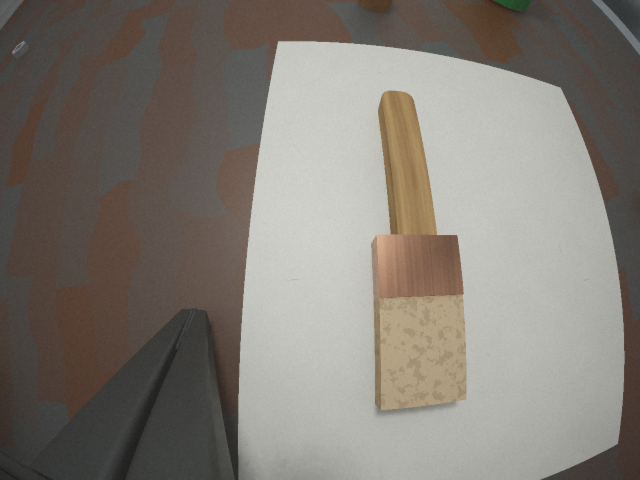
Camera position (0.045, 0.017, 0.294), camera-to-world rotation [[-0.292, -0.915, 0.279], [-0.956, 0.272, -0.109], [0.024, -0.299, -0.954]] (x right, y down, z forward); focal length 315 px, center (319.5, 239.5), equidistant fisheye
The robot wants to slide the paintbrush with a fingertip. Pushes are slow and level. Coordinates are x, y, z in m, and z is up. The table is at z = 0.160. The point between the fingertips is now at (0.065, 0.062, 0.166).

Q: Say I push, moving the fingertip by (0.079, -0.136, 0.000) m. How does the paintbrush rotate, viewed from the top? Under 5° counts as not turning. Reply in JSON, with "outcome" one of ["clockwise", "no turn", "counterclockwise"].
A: {"outcome": "clockwise"}

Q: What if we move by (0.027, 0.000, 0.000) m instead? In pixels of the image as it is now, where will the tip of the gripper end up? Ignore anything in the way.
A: (185, 256)

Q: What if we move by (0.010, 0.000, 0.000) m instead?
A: (192, 293)

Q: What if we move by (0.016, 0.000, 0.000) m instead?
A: (189, 279)
